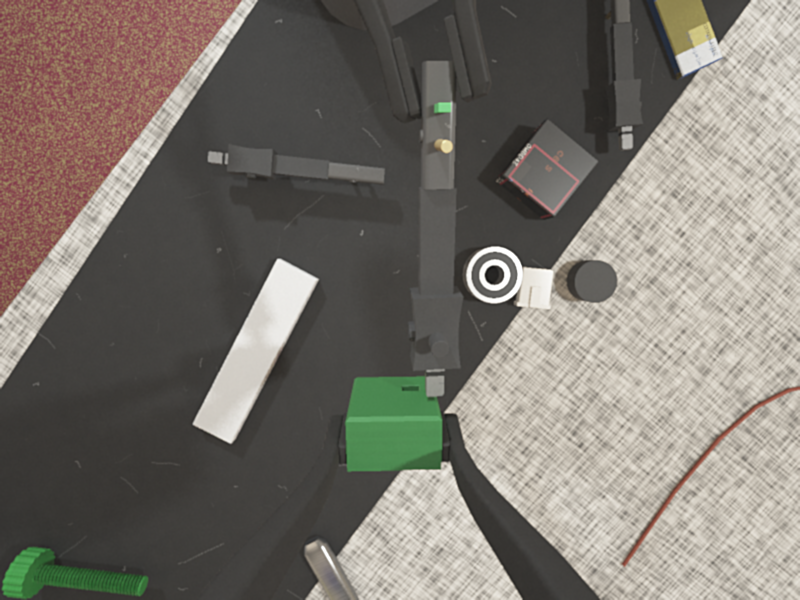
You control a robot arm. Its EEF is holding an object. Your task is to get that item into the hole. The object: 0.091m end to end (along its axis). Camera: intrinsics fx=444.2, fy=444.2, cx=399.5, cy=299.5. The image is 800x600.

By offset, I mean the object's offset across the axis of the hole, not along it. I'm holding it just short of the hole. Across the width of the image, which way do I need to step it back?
To the left.

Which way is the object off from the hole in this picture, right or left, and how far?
Right, 7.5 mm

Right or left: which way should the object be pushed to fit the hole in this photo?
It should be pushed to the left.

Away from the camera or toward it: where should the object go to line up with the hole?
Away from it

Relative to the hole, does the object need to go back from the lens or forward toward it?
Back from the lens, 7.3 mm.

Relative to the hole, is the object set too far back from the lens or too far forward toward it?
Too far forward toward the lens, 7.3 mm.

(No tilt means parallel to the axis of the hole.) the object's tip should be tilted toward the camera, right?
yes

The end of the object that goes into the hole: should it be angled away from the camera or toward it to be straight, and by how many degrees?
Toward the camera, 9°
